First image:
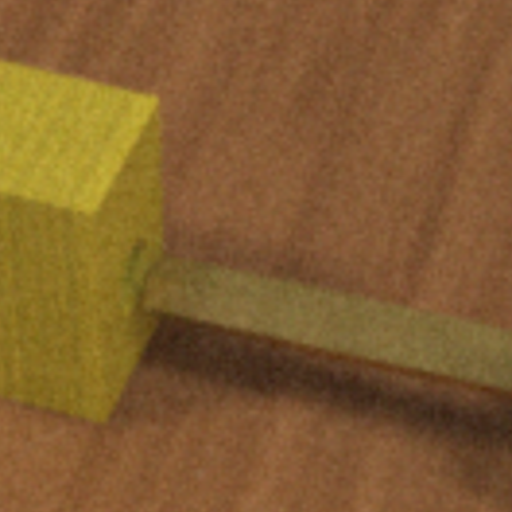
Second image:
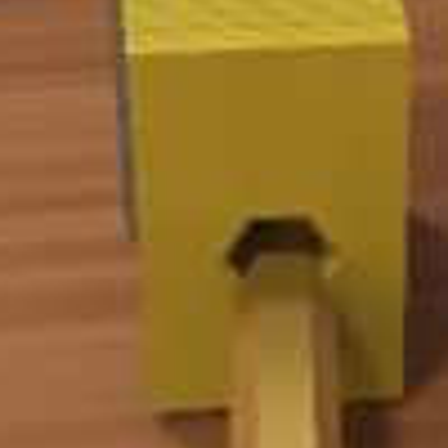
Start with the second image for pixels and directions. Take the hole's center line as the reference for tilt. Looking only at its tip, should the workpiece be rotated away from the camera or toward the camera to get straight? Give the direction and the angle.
Toward the camera, 6°

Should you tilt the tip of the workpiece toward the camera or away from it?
toward

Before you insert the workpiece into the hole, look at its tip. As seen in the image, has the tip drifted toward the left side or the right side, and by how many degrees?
The right side, 3 degrees

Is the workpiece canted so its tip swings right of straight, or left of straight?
Right

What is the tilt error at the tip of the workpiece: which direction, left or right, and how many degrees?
Right, 3°
